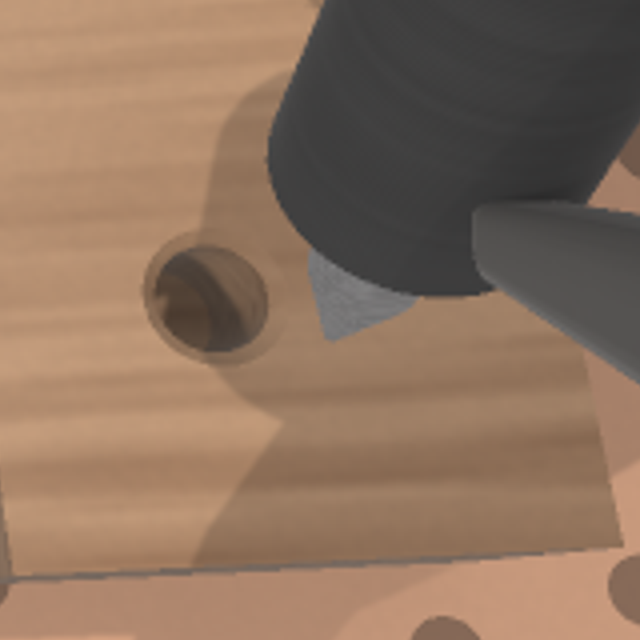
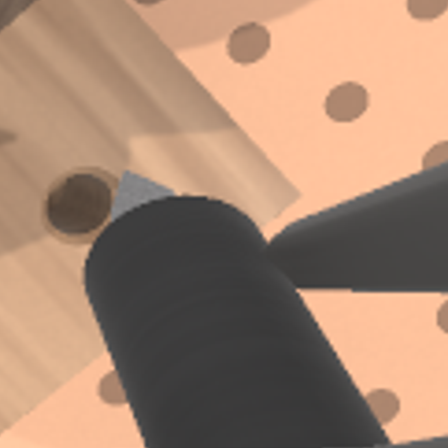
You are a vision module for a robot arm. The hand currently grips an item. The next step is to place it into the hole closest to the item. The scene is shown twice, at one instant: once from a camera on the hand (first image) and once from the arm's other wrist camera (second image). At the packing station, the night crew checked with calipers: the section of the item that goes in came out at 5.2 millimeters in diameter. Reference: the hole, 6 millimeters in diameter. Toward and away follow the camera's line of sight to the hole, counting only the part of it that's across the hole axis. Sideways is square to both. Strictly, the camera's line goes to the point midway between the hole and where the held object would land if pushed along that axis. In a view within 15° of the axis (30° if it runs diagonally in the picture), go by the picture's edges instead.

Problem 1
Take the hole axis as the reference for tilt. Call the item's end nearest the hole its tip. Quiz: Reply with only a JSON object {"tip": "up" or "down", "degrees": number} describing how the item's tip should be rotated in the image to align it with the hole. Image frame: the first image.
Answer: {"tip": "up", "degrees": 17}

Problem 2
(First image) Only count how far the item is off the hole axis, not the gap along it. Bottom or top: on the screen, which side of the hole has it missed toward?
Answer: bottom

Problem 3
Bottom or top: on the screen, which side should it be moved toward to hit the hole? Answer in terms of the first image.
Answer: top

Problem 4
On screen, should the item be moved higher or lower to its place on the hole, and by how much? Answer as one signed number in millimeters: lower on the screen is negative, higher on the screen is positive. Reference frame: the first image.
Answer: +3.9 mm

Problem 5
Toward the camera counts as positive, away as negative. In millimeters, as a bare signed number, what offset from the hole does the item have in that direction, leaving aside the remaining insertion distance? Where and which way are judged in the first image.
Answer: -1.9

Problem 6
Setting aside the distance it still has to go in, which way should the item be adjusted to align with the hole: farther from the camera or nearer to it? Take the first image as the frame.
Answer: Nearer
